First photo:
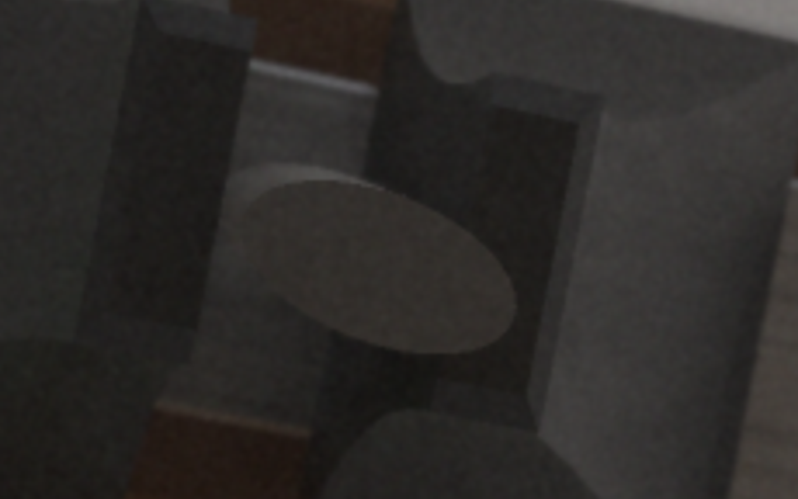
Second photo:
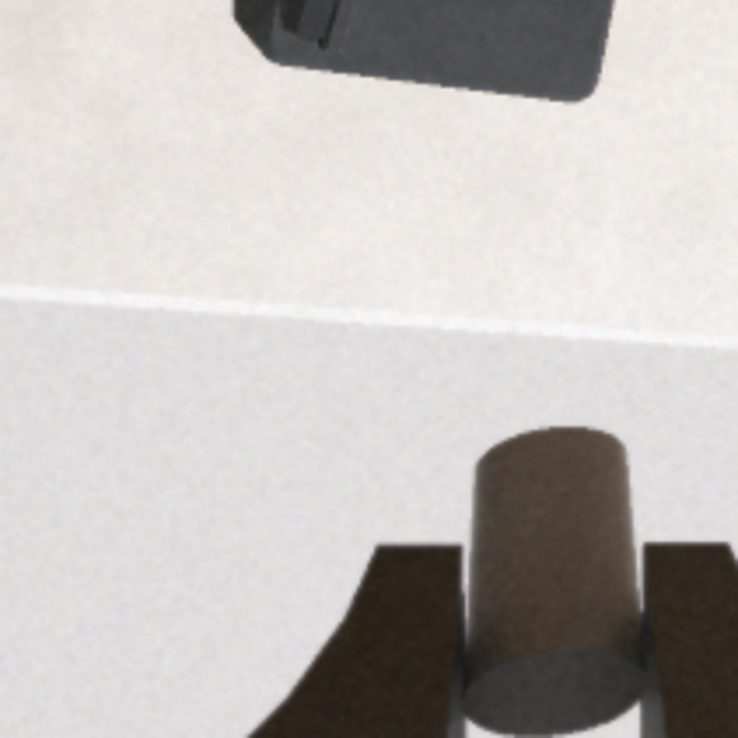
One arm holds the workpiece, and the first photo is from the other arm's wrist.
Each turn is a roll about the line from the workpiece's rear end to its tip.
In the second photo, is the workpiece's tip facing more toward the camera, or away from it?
away
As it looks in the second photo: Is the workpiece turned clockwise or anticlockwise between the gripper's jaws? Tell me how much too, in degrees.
anticlockwise, 10°
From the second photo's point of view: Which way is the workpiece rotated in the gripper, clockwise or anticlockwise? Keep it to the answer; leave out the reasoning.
anticlockwise
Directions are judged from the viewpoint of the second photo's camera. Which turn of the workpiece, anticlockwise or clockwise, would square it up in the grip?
clockwise
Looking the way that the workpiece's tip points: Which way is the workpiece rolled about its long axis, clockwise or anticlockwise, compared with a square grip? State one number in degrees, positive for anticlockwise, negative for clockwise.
10
